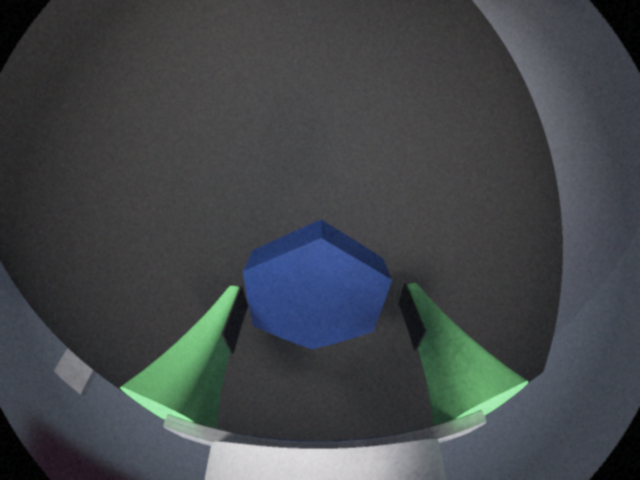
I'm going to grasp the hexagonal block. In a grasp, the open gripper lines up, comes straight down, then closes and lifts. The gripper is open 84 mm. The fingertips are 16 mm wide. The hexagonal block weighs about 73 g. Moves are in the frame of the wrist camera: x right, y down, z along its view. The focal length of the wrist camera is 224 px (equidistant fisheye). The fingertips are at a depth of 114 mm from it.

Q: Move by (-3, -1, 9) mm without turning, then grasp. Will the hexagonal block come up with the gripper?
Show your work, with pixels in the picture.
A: Open fingertips: (245, 291) and (391, 289)
Their height above the table: 7 mm
Way in: clear.
The fingers overlap it by 12 mm from their tips.
Width at the pads: 72 mm
Once gripped, the pads press on it about 5° from head-on.
Weight: about 73 g
Center of mass: (315, 295), 0 mm horizontally from the middle of where it's gripped
The pads can hold that.
Answer: Yes

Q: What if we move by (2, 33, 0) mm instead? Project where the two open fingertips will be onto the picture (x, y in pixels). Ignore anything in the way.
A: (253, 349) and (399, 346)

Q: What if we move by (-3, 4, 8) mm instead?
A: (245, 298) and (391, 296)

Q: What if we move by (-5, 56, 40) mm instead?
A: (260, 351) and (370, 351)
